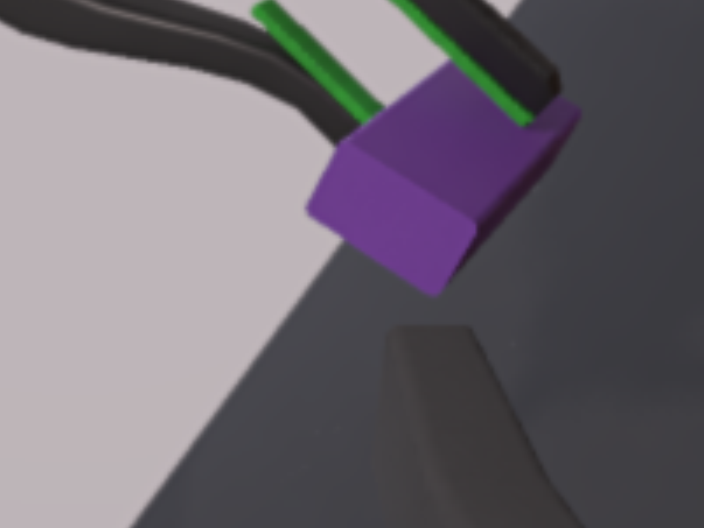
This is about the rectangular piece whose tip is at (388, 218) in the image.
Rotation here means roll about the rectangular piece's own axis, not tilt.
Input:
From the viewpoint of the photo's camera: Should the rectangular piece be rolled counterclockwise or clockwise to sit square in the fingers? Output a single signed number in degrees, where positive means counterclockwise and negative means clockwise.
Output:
-14
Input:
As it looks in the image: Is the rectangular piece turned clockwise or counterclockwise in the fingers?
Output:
Counterclockwise
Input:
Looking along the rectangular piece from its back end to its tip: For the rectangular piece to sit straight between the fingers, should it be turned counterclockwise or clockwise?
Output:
Counterclockwise
